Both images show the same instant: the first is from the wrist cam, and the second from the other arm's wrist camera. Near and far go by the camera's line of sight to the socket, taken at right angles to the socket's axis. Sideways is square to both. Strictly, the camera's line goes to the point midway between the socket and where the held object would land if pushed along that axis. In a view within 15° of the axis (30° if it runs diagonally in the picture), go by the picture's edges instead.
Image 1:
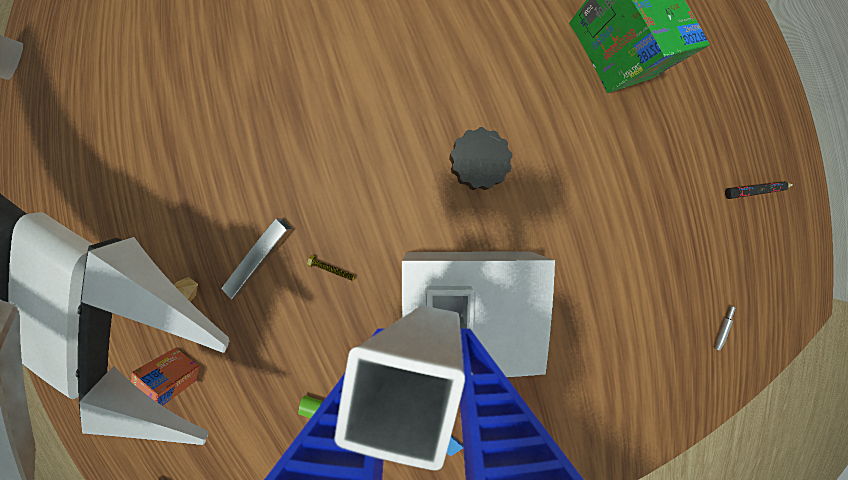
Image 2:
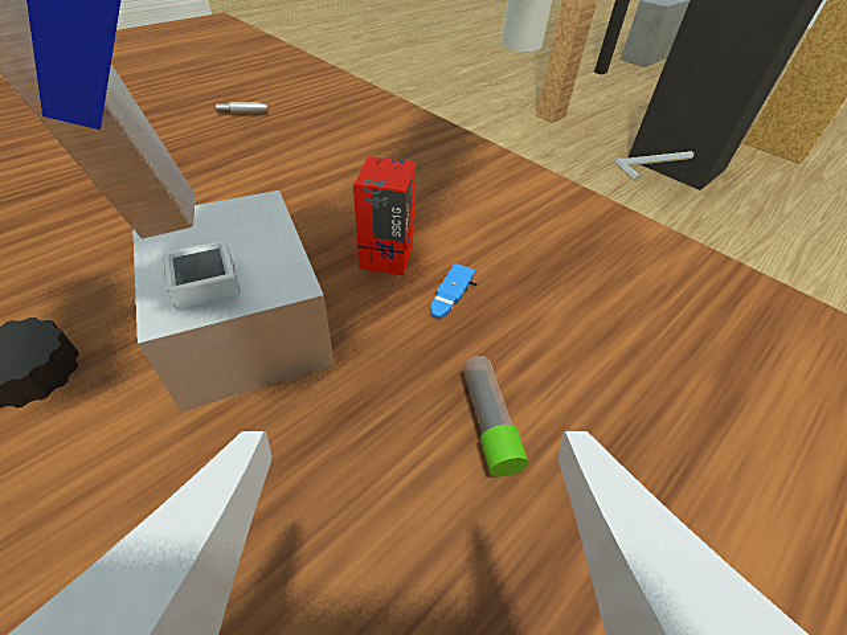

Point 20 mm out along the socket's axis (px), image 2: (177, 214)
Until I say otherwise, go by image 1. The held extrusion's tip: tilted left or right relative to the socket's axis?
Right
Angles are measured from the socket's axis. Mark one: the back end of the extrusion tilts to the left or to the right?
left
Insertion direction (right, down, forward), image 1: [0.01, -0.07, 1.00]
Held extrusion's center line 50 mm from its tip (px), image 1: (421, 359)
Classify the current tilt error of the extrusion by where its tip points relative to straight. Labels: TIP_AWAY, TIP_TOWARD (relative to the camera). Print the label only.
TIP_AWAY
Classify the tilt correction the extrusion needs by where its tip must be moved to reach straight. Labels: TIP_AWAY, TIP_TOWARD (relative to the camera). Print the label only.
TIP_TOWARD
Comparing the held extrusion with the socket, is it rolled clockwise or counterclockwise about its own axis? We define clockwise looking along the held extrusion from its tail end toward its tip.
Clockwise
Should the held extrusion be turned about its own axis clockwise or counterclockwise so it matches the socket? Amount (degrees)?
Counterclockwise, 11°
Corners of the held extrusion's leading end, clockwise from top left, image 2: (145, 204), (195, 192), (193, 226), (139, 239)
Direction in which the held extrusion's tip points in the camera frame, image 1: [0.09, 0.12, 0.99]
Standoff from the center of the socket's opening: 2.45 cm
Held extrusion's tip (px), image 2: (168, 215)
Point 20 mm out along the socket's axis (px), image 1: (453, 328)
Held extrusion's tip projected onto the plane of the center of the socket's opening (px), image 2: (195, 278)
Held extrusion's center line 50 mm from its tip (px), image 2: (31, 29)
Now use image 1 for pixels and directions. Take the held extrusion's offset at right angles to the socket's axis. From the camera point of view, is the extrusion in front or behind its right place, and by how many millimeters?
In front, 2.6 mm
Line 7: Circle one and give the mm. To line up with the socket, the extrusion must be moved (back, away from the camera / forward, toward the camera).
Back, away from the camera, 2.6 mm
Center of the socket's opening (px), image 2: (197, 264)
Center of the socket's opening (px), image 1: (450, 313)
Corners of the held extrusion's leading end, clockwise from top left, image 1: (419, 304), (459, 312), (451, 352), (411, 344)
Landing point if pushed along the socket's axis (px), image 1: (433, 310)
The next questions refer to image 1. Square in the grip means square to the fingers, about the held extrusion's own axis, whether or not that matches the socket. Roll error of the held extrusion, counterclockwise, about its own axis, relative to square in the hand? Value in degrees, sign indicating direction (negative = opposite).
-11
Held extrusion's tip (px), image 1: (435, 328)
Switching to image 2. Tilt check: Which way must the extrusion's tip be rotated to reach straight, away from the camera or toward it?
The tip must be rotated 4° toward the camera.
